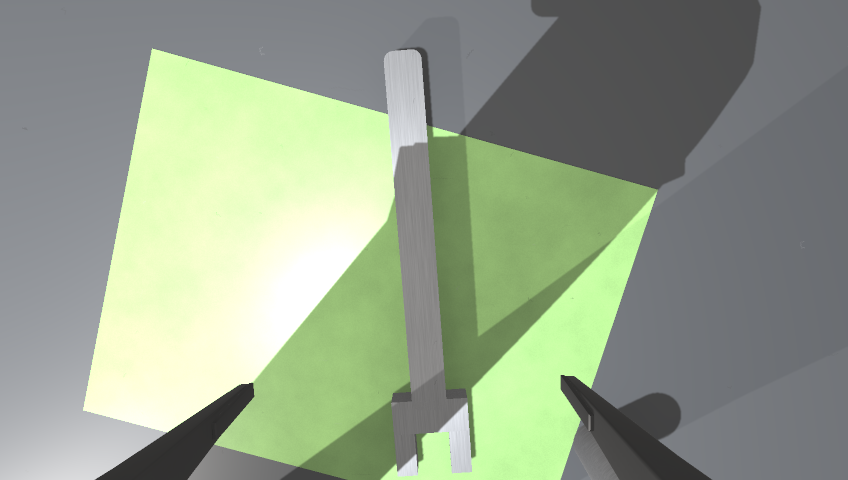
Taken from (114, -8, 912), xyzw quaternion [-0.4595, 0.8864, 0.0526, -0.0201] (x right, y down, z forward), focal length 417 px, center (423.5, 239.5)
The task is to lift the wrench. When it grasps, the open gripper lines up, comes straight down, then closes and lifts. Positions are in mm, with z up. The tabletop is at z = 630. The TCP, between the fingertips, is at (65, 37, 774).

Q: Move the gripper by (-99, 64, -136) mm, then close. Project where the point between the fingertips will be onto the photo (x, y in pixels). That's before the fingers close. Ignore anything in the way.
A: (424, 456)

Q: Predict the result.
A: It swings in the fingers, since they grip too far from its center of mass.

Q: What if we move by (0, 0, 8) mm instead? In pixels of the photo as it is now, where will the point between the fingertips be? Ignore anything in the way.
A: (405, 396)

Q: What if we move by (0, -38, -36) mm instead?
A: (484, 297)
